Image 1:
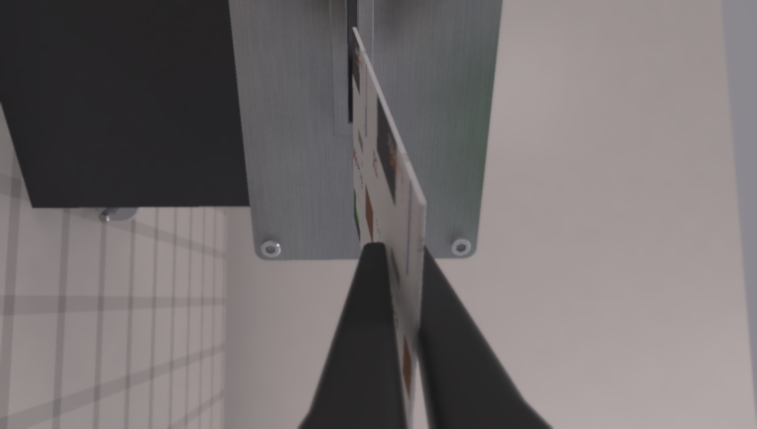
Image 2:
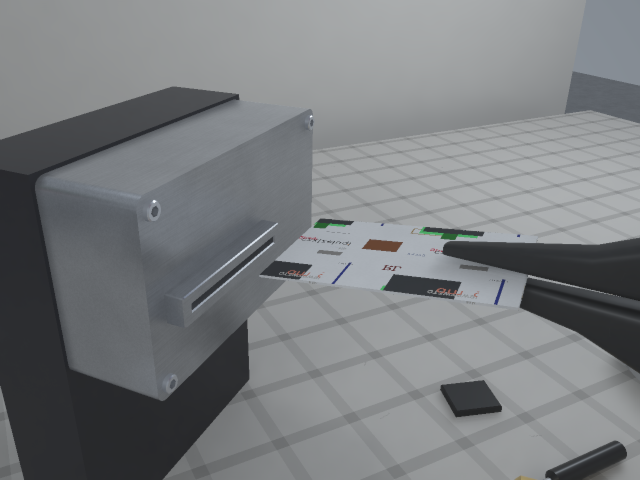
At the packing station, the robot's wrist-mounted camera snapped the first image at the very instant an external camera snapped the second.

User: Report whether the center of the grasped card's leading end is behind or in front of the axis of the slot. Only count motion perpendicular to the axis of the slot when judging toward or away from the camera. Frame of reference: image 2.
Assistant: behind

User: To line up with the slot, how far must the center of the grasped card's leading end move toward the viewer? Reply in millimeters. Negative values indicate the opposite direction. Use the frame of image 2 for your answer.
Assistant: 22

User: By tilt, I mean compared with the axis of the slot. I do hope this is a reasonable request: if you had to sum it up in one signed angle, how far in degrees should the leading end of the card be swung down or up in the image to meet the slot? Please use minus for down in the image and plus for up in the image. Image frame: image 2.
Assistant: +6°

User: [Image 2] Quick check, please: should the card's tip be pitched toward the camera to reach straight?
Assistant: Yes

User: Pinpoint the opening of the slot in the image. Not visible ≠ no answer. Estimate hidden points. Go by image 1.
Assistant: (352, 22)

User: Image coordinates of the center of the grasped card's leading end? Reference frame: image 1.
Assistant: (354, 128)

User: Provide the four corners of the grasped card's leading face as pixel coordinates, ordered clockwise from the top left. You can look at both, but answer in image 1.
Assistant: (352, 32), (355, 32), (356, 210), (353, 211)

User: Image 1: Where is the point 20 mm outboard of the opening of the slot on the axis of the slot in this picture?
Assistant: (352, 44)

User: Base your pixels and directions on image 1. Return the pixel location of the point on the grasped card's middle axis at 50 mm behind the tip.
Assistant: (381, 229)

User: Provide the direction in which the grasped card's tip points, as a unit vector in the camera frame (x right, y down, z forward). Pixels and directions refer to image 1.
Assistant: [-0.14, -0.52, 0.84]

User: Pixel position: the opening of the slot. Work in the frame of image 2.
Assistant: (237, 270)

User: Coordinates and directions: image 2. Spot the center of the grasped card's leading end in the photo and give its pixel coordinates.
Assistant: (292, 244)

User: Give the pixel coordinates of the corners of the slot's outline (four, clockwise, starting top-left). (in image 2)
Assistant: (192, 304), (273, 236), (273, 242), (192, 311)

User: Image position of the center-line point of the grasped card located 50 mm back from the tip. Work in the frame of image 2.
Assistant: (421, 258)

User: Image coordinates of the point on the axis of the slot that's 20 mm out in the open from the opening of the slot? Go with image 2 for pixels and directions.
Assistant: (288, 282)

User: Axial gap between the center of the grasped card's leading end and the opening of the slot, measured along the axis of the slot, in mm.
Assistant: 9 mm

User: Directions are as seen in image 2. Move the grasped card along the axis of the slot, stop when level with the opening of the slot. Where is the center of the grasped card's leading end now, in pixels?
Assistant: (271, 240)

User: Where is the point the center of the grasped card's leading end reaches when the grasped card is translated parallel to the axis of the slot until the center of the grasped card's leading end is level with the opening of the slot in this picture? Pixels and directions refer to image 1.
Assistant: (354, 115)

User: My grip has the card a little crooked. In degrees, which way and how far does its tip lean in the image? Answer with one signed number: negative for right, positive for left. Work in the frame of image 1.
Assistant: 6°

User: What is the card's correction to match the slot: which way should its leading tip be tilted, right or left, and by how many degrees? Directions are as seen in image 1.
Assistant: Right, 6 degrees
